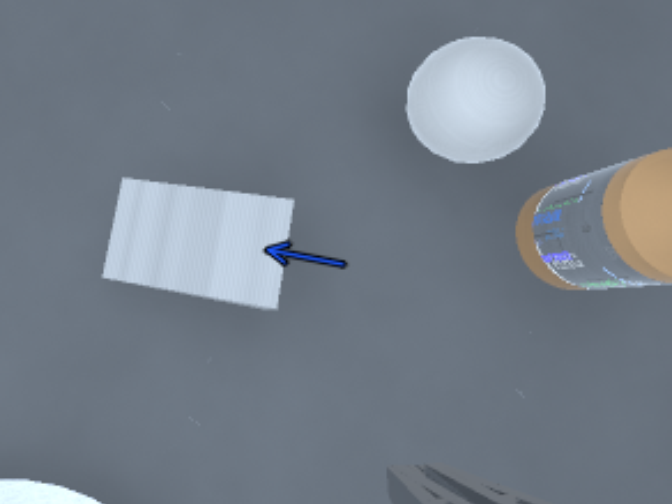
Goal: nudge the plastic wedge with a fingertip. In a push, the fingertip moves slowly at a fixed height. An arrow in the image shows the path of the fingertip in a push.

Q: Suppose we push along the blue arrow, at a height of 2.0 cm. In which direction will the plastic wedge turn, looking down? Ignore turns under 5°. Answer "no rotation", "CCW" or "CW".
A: no rotation
